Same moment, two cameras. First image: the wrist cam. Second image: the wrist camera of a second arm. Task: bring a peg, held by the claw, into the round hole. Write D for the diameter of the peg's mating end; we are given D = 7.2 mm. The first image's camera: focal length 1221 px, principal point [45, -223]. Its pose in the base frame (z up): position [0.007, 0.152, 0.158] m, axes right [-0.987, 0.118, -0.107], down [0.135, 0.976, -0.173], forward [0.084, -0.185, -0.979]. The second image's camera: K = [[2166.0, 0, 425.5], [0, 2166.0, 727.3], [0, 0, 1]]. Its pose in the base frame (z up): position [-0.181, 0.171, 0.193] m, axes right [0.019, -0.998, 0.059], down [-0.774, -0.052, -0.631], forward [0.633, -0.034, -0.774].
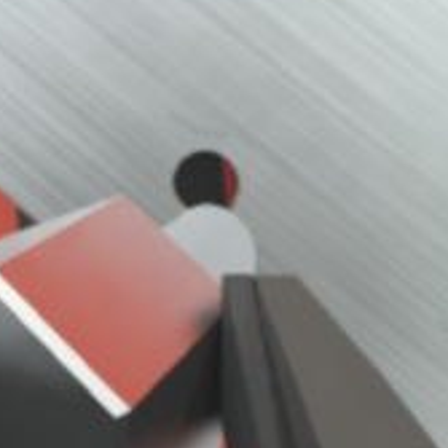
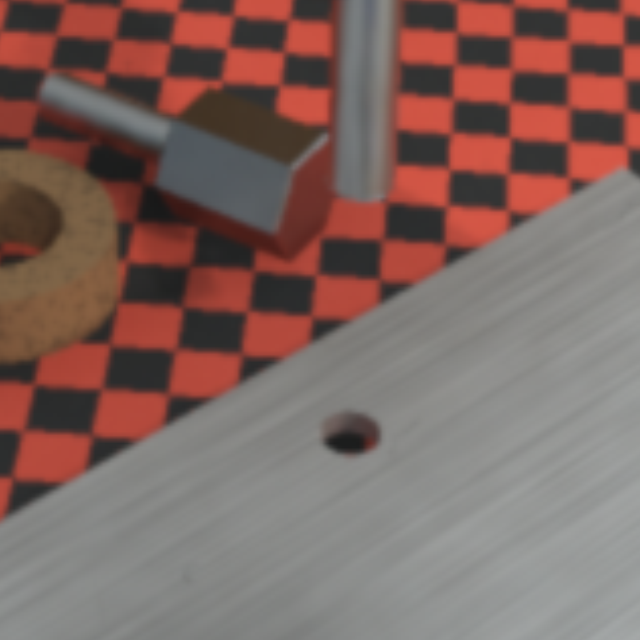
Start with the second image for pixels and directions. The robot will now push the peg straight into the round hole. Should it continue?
Not yet. Swing the peg's tail end 18° toward the viewer, pivoting on its tip. Then push it straight in.

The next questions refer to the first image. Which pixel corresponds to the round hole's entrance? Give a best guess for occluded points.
[206, 185]

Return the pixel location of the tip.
[215, 248]

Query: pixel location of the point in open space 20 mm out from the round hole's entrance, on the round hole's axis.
[210, 218]

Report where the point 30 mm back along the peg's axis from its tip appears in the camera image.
[73, 369]

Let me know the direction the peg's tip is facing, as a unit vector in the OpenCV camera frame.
[0.41, 0.11, 0.91]

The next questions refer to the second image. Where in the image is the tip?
[361, 193]

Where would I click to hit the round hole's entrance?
[350, 433]

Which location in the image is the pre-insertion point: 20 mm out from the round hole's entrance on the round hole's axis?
[355, 299]

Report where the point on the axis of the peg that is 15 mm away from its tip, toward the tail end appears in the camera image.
[365, 49]

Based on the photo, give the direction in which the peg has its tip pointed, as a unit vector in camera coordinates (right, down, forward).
[-0.05, 0.84, 0.54]

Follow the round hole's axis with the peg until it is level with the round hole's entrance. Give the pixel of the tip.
[350, 433]

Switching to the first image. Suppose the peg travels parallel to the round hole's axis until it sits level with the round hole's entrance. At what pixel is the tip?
[206, 184]
